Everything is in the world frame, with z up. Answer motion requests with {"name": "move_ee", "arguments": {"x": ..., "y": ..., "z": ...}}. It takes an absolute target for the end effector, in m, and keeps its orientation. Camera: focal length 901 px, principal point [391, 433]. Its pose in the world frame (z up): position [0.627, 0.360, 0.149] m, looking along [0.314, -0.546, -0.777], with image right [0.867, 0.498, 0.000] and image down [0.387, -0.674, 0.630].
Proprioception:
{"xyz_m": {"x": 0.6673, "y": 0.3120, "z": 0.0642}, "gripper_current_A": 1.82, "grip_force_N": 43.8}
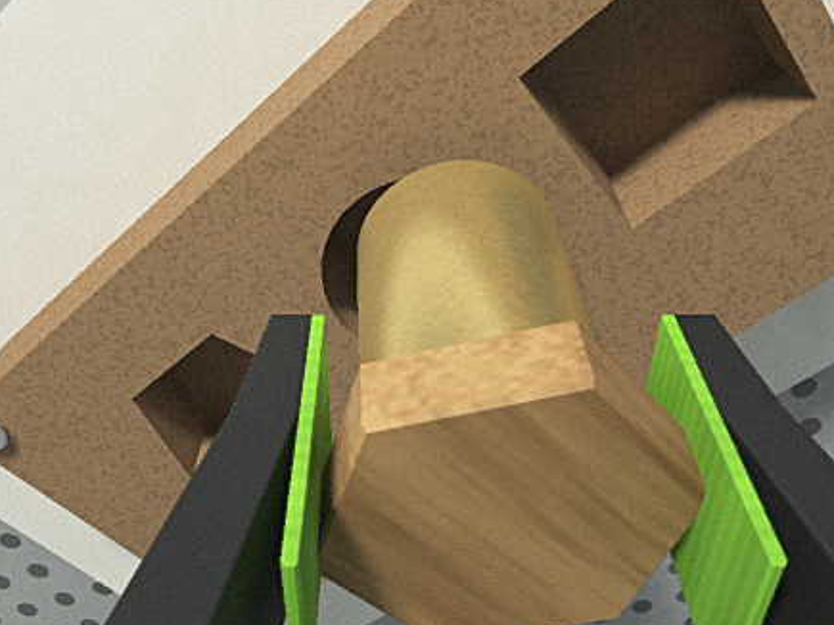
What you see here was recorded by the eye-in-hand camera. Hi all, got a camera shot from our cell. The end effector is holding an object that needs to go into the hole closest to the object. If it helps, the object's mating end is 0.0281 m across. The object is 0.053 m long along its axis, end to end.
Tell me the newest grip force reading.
43.8 N
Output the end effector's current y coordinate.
0.3120 m
